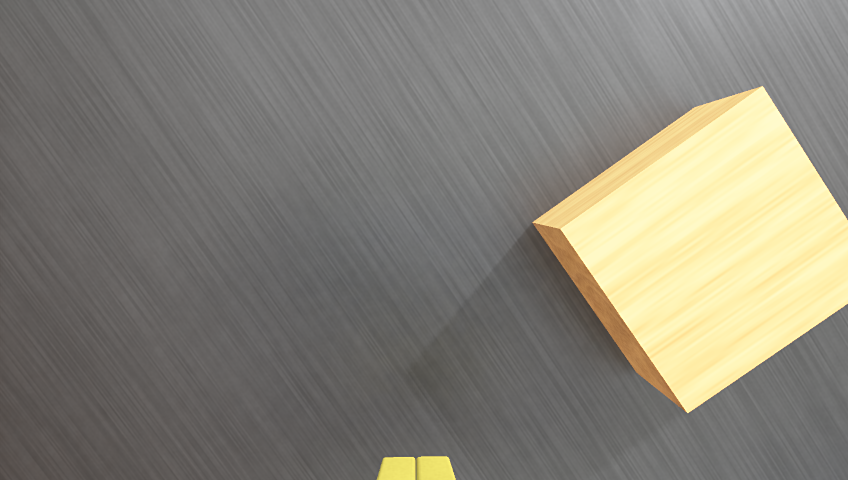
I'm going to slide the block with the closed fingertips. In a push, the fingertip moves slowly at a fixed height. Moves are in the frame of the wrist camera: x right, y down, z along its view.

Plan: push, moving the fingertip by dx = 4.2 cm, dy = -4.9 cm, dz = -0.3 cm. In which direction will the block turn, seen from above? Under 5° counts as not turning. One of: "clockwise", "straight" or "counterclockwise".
clockwise

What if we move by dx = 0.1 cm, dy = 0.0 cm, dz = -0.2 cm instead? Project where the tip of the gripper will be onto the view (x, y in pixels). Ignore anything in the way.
(421, 471)
